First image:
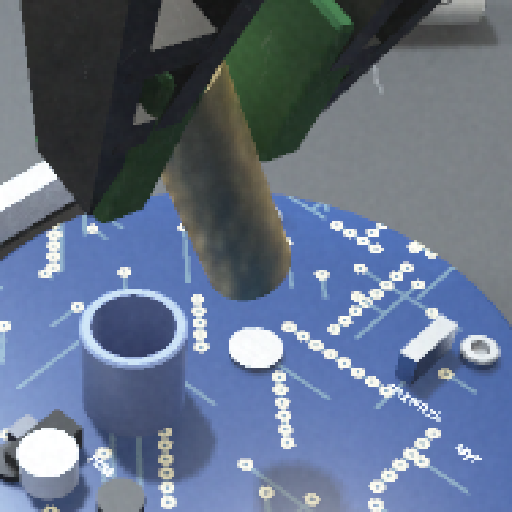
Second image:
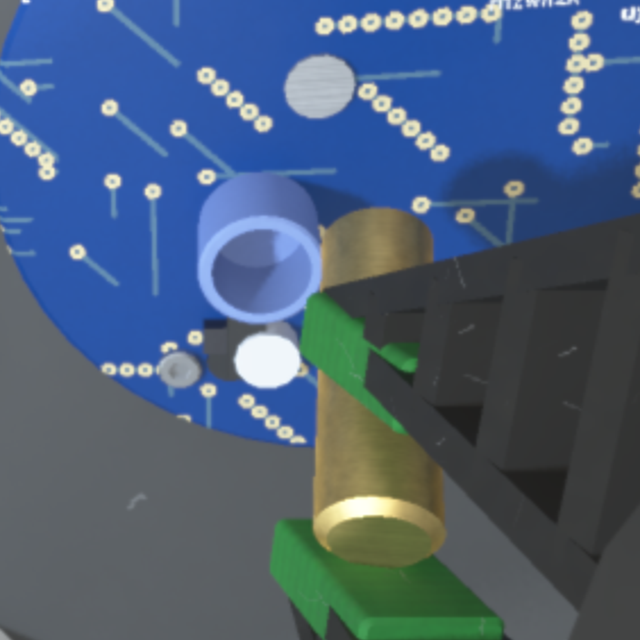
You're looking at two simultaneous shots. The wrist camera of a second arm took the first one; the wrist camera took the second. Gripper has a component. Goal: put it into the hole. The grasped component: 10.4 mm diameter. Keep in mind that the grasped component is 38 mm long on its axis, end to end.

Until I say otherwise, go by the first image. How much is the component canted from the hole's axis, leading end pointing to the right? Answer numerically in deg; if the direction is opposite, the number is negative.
16
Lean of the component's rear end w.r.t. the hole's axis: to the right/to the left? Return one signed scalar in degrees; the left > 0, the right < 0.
16
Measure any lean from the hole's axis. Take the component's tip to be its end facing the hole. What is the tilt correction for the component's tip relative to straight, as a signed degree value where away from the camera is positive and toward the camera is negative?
-13°
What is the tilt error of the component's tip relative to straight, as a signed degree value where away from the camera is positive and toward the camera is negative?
+13°
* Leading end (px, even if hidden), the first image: (250, 267)
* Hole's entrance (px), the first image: (133, 325)
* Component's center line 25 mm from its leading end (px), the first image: (199, 140)
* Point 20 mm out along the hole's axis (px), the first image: (134, 206)
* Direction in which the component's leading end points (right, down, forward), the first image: [0.28, 0.41, 0.87]
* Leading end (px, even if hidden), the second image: (376, 237)
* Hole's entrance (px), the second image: (261, 272)
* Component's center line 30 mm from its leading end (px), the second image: (377, 470)
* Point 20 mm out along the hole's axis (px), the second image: (267, 354)
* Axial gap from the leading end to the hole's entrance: 11.2 mm
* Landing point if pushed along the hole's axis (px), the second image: (365, 196)
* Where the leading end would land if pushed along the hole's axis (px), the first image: (244, 331)
